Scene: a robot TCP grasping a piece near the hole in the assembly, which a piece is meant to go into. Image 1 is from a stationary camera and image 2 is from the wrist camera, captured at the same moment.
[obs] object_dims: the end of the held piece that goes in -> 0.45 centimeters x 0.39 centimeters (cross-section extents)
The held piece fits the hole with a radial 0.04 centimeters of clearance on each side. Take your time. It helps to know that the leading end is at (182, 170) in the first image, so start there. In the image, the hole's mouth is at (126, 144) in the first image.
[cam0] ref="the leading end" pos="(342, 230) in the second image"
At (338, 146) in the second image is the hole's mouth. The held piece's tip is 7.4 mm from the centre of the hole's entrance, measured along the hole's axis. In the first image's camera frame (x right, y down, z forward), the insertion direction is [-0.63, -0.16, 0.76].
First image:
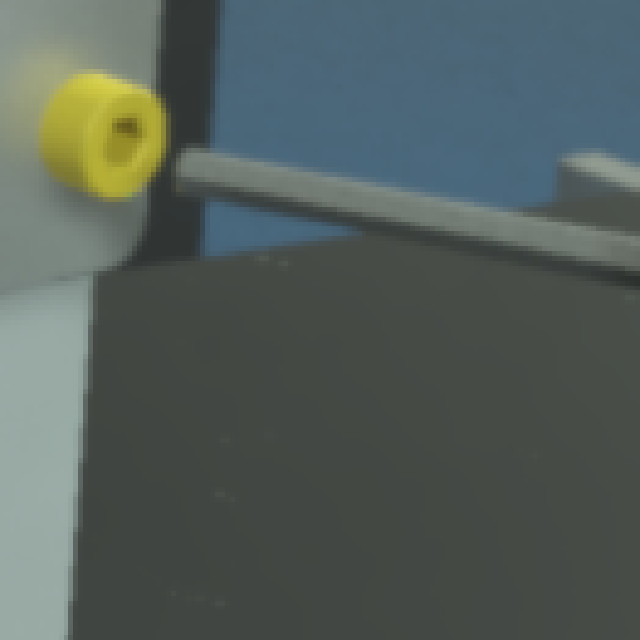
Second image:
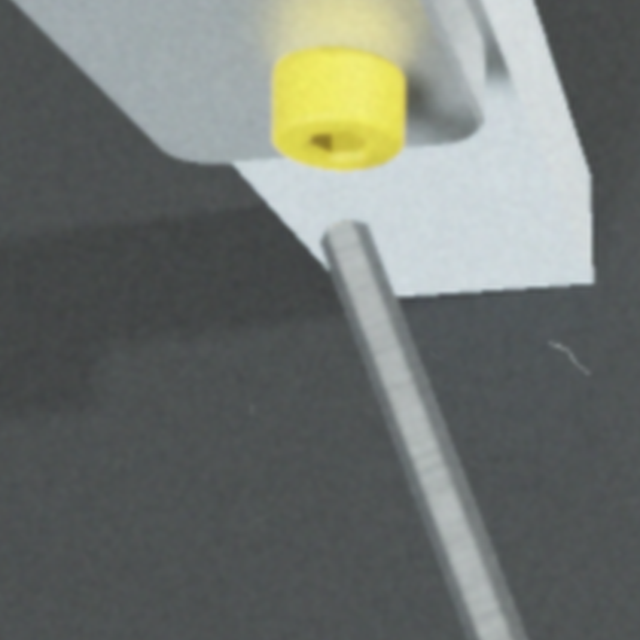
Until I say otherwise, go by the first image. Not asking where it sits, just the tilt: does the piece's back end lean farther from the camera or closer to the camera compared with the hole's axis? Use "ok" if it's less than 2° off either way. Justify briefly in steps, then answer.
If it were straight, the piece would be seen about 49° from end-on
It's seen about 68° from end-on
Its back end leans 68 - 49 = 19° farther from the camera, so its leading end points closer to the camera
Answer: Farther

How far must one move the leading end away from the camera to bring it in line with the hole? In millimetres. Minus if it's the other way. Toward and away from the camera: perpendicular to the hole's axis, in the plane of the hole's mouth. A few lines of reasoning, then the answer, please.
The first image: leading end at (182, 170), hole at (126, 144)
The second image: leading end at (342, 230), hole at (338, 146)
Let g be the gap along the axis, d the offset away from the first image's camera, and s the offset downward in the first image
s ≈ 0.5 mm
In the first image it looks 5.7 mm out along the axis: 0.74 g + 0.67 d = 5.7
In the second image it looks 0.4 mm across the axis (right is positive): 1.0 d - 0.07 s = 0.4
Solving: g = 7.3 mm, d = 0.4 mm
Answer: -0.4

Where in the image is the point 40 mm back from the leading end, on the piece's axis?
(604, 256)

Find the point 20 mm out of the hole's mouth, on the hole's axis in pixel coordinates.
(281, 200)

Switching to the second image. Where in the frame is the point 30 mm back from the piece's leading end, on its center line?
(463, 549)

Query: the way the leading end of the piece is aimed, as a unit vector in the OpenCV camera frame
[-0.37, -0.91, 0.21]

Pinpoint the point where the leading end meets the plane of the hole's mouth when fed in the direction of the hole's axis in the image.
(342, 149)

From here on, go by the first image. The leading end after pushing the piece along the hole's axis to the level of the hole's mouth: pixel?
(127, 150)

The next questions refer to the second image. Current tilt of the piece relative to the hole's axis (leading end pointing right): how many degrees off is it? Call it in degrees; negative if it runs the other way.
-19
